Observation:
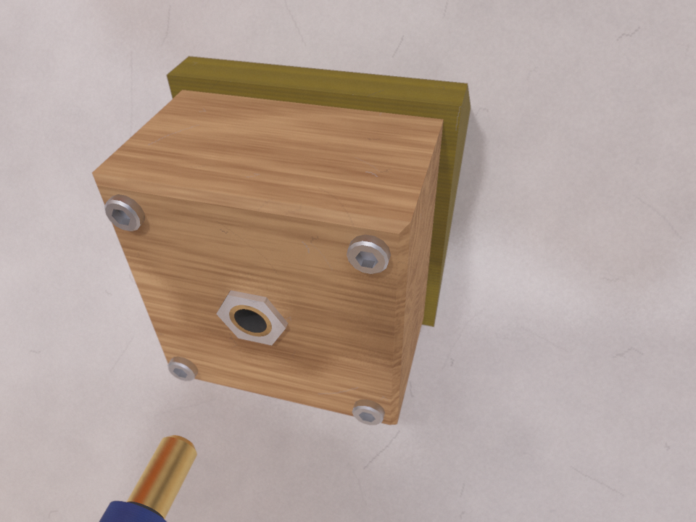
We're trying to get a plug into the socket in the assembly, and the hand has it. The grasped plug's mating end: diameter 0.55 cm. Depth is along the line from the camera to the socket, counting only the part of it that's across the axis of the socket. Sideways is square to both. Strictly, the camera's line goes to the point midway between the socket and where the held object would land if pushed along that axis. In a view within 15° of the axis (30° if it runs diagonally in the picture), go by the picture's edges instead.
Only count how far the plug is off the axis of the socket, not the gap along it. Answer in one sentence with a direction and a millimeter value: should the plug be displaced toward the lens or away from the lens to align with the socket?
It should be displaced 1.8 mm away from the lens.
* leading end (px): (182, 442)
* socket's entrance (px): (250, 321)
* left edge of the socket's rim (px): (234, 312)
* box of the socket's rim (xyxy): [234, 308, 266, 332]
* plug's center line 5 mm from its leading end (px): (164, 475)
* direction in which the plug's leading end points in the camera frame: [0.27, -0.67, 0.69]
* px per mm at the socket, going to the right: 5.6
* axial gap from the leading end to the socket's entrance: 25.3 mm
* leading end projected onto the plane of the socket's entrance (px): (251, 314)
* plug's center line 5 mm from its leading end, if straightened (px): (164, 474)
